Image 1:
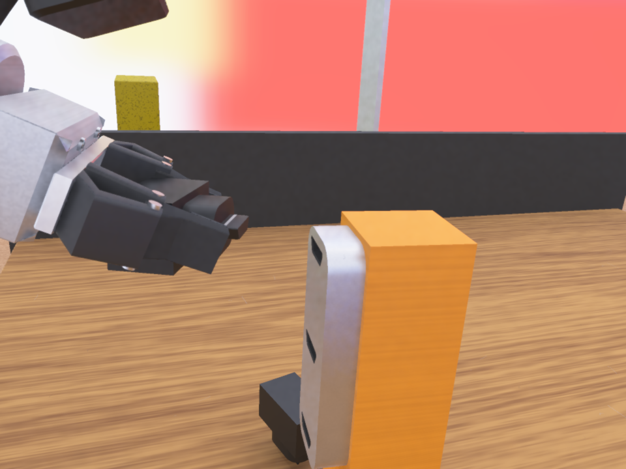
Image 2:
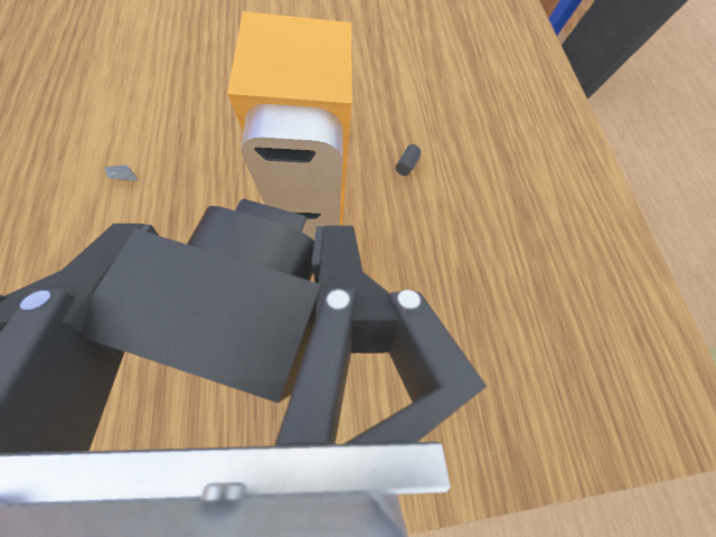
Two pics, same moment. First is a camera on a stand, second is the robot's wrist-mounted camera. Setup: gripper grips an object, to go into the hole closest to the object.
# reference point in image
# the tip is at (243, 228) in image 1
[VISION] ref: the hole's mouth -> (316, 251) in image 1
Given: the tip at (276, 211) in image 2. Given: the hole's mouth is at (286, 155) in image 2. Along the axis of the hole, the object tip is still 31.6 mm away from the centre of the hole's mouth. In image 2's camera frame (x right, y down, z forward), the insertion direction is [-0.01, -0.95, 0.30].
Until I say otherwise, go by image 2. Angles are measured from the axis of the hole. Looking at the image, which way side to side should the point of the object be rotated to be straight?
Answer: Left

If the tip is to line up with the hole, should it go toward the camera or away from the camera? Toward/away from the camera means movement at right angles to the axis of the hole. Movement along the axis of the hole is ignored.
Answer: Away

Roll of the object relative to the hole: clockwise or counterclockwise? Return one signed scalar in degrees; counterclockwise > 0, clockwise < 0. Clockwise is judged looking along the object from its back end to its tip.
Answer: 4

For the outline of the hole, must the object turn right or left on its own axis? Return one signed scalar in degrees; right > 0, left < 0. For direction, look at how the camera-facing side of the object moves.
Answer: 4
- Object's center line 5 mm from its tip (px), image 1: (231, 227)
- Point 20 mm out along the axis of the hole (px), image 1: (270, 252)
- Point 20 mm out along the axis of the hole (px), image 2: (282, 199)
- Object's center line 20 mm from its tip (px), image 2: (249, 269)
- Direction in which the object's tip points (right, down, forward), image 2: [0.29, -0.91, 0.31]
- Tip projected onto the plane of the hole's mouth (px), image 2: (283, 131)
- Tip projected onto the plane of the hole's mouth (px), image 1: (318, 226)
